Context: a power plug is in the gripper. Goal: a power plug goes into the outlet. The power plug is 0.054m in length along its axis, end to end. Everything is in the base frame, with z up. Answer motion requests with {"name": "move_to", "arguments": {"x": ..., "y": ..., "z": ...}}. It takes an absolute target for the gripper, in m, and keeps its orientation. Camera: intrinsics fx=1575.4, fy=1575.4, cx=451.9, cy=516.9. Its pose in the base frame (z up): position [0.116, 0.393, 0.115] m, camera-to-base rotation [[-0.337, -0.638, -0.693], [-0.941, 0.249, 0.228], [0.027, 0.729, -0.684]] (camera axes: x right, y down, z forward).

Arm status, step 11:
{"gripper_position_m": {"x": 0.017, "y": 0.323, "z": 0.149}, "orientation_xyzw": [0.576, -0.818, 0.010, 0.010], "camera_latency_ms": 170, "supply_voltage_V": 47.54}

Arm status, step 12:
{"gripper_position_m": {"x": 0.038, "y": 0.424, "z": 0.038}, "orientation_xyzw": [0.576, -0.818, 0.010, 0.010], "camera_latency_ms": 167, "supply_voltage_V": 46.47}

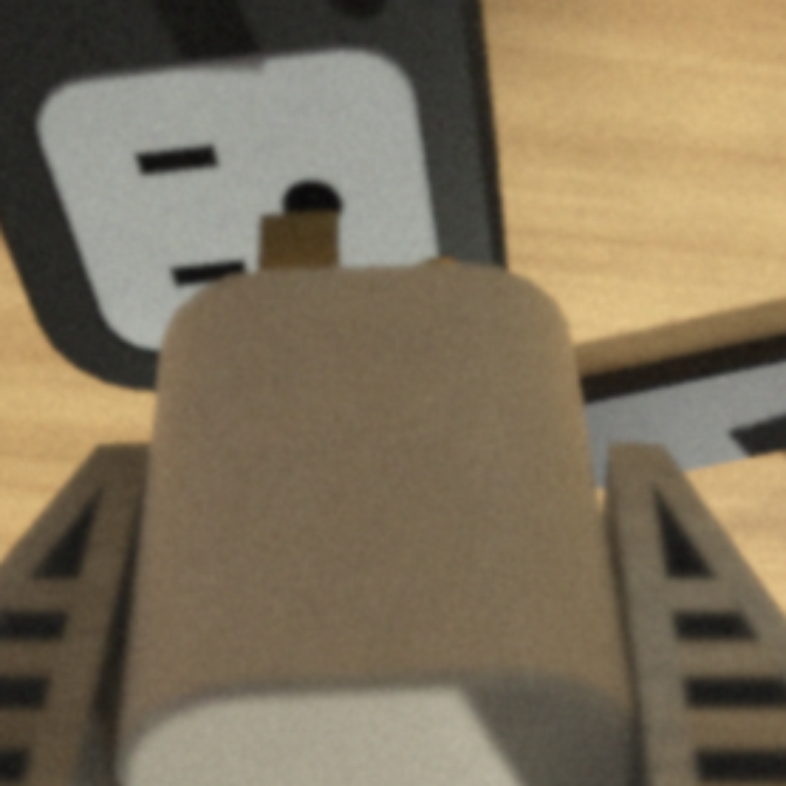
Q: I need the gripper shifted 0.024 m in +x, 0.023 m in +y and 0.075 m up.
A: {"name": "move_to", "arguments": {"x": 0.062, "y": 0.447, "z": 0.113}}
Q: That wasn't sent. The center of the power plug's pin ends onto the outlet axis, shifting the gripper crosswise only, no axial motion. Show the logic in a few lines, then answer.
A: Now at {"x": 0.038, "y": 0.424, "z": 0.038}
Move by {"x": 0.000, "y": 0.012, "z": 0.000}
x: 0.038 + 0.000 = 0.038
y: 0.424 + 0.012 = 0.436
z: 0.038 + 0.000 = 0.038
Answer: {"name": "move_to", "arguments": {"x": 0.038, "y": 0.436, "z": 0.038}}
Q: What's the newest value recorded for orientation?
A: [0.576, -0.818, 0.010, 0.010]
